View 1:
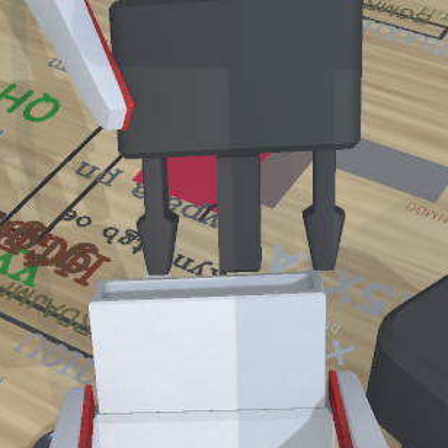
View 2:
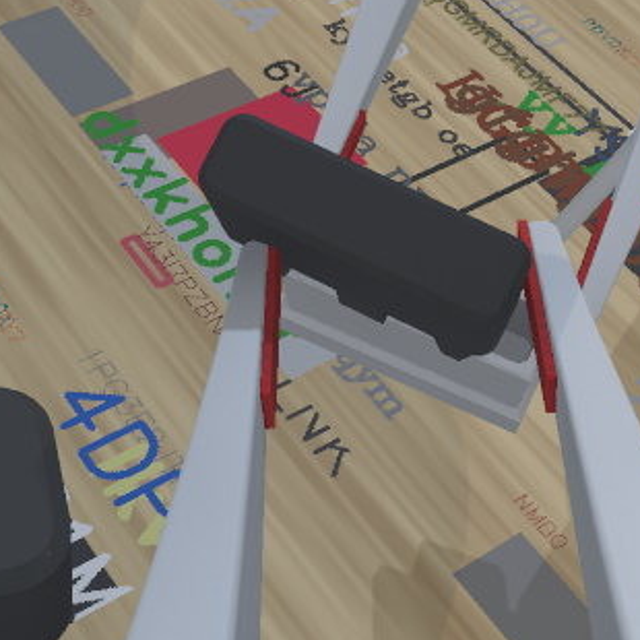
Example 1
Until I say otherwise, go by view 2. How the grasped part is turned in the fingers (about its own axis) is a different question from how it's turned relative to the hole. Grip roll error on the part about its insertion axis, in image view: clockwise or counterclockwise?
clockwise
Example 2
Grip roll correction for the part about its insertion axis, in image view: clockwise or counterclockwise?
counterclockwise
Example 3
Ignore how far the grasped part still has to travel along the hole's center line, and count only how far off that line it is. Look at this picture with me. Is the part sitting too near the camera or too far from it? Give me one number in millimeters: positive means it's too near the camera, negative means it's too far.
+1.3 mm
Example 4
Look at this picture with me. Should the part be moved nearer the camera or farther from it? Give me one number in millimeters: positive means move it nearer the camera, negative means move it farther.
-1.3 mm
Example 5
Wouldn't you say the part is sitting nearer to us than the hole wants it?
Yes
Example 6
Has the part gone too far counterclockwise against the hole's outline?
No
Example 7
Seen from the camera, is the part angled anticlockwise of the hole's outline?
No
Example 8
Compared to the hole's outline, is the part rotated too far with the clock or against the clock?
with
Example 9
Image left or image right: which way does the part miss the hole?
Image left
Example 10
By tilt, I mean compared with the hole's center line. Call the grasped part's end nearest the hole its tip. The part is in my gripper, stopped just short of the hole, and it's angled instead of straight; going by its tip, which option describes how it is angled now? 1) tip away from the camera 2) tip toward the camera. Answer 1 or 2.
1
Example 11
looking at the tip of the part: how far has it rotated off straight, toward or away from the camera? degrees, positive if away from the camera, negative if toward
+4°
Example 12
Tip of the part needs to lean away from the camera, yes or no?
No
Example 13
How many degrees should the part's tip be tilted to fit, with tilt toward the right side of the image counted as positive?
-2°
